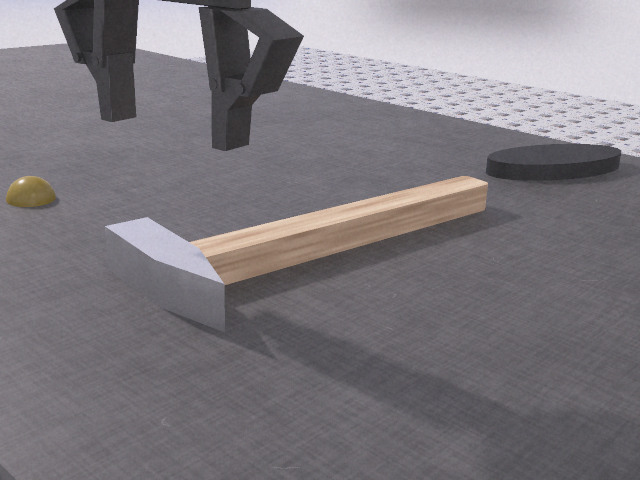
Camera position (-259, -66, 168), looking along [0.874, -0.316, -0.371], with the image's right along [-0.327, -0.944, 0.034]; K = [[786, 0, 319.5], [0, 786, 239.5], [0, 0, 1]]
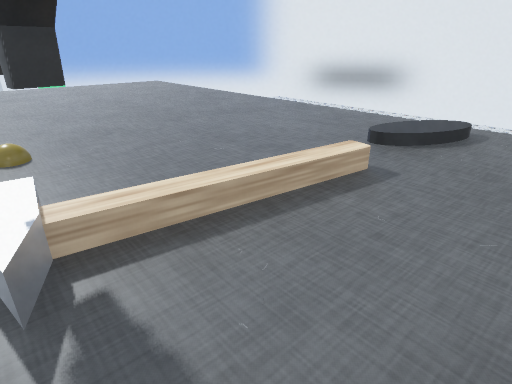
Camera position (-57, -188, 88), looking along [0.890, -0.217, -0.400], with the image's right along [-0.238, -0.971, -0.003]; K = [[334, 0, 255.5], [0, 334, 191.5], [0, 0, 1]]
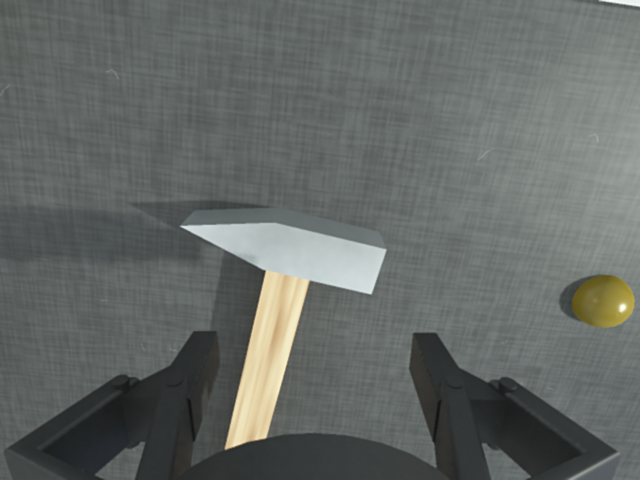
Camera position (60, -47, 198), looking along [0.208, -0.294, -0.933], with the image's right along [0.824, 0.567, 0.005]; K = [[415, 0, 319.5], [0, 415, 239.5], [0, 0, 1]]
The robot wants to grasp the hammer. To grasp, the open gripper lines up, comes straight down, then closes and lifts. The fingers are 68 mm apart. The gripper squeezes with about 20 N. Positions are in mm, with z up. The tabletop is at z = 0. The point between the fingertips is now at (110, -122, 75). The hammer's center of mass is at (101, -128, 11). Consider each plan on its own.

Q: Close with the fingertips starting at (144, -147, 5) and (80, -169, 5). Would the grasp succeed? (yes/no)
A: yes

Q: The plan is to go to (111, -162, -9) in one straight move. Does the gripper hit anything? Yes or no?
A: Yes

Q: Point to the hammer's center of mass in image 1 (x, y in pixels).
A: (192, 260)

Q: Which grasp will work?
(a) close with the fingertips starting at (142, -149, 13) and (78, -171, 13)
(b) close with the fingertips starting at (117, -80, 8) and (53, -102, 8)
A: (a)

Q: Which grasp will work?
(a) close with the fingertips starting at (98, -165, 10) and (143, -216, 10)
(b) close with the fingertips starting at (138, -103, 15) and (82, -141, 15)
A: (b)

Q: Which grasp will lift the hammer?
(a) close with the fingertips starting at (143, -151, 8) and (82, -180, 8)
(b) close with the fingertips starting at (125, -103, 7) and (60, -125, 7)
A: (a)

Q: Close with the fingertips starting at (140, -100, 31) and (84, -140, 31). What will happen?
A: The fingers miss it, and close on air.

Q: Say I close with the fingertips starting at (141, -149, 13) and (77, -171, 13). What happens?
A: It's held firmly, and lifts cleanly.

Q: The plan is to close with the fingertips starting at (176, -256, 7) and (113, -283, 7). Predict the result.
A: It swings in the fingers, since they grip too far from its center of mass.

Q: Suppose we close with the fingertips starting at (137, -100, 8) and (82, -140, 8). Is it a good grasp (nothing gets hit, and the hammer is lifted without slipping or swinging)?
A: Yes.
